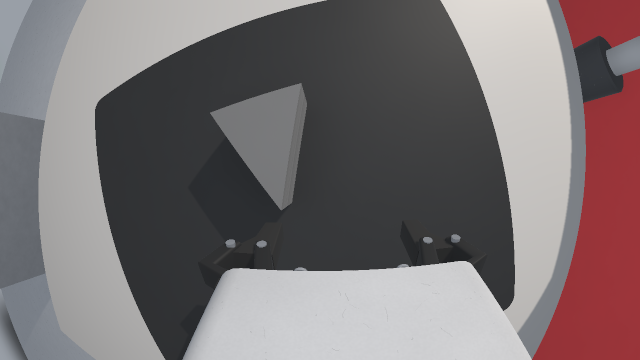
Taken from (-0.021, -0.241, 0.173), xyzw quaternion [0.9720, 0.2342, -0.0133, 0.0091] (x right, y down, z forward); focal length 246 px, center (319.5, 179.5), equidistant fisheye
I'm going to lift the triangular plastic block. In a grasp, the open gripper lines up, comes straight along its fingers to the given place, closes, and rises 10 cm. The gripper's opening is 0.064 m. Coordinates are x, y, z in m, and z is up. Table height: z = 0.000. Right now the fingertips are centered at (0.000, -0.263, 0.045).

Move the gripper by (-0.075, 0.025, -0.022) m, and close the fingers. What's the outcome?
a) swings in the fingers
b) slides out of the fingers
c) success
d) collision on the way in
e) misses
c

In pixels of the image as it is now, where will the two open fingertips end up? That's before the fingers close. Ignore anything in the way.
(209, 137) and (303, 132)

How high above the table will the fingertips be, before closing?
0.022 m
